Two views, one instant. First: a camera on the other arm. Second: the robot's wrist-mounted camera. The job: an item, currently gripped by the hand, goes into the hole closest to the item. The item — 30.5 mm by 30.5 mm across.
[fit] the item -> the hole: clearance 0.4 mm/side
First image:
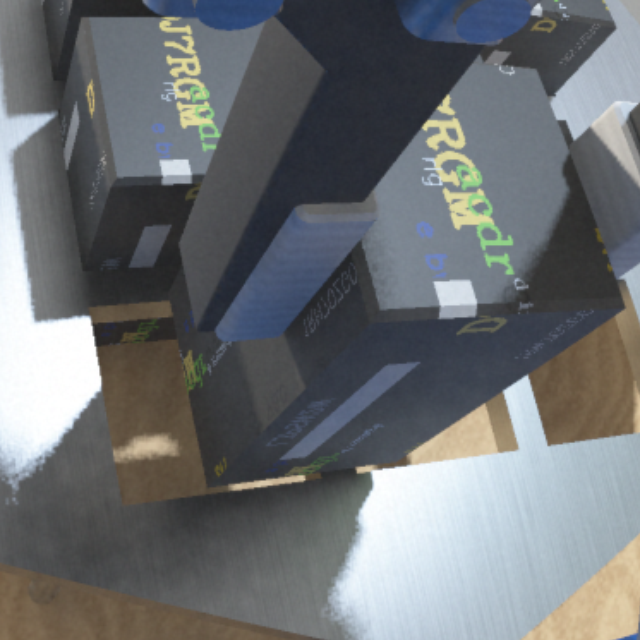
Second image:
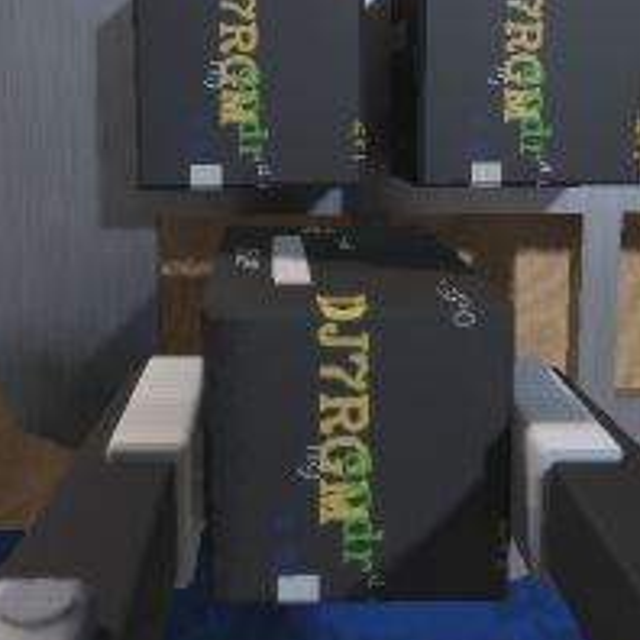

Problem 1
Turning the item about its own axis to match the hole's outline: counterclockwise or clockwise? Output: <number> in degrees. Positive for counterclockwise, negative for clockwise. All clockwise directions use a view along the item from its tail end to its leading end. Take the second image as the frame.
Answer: 0

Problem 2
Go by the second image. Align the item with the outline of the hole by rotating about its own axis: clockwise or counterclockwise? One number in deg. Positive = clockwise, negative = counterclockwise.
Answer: 0

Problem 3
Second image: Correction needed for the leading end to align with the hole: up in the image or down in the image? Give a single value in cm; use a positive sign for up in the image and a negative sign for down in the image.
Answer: 0.06

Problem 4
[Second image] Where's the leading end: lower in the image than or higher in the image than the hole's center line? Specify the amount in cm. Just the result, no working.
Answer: Lower, 0.06 cm

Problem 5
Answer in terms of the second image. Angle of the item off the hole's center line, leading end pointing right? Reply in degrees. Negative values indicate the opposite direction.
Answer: 0

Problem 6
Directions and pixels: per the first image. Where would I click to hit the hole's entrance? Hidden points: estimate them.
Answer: (205, 392)

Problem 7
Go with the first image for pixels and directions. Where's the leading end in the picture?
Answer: (281, 379)

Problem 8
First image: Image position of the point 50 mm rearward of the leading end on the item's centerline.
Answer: (429, 216)

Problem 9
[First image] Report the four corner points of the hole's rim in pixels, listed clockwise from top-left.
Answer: (88, 307), (278, 293), (321, 478), (122, 505)

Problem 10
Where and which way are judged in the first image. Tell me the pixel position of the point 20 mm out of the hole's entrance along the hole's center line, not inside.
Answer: (242, 341)

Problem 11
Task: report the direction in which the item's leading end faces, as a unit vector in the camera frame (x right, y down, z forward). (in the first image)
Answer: [-0.27, 0.28, 0.92]

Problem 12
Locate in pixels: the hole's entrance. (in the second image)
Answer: (254, 311)

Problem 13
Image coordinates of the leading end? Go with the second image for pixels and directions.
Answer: (323, 320)

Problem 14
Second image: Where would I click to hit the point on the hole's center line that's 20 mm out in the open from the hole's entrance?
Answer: (253, 342)

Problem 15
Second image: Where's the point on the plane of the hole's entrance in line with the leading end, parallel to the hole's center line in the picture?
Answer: (322, 314)

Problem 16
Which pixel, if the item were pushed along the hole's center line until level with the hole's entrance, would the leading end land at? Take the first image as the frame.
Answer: (272, 389)
